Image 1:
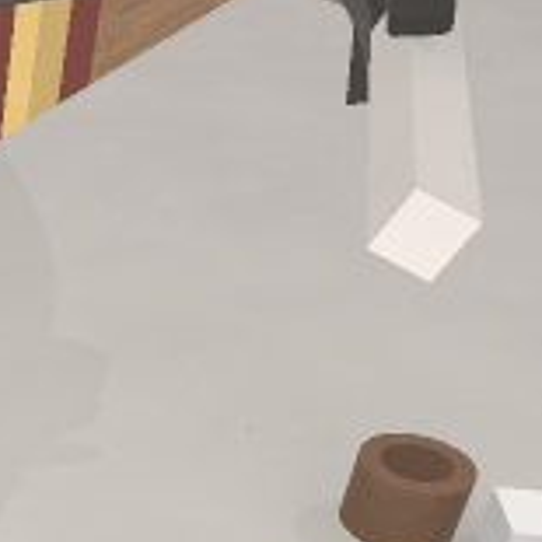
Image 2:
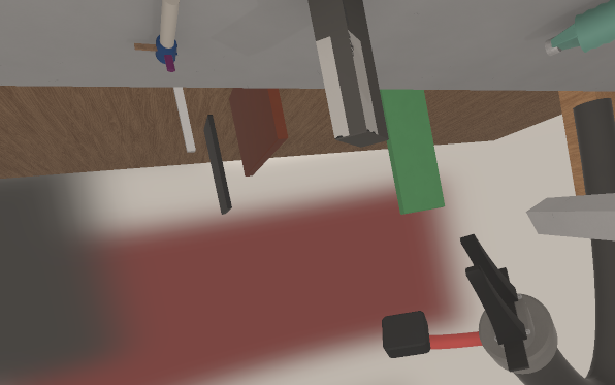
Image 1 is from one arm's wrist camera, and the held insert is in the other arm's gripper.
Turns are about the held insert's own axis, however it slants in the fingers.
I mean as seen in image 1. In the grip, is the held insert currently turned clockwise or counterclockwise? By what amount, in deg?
31° clockwise
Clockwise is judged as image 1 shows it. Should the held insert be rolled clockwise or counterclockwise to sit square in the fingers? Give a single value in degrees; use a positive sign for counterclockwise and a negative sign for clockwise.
+31
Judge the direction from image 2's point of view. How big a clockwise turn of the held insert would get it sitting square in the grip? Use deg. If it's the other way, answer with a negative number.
+31
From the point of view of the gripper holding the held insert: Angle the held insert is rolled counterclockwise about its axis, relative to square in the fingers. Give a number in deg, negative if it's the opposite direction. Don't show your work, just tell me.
+31
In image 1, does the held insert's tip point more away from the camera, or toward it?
Toward
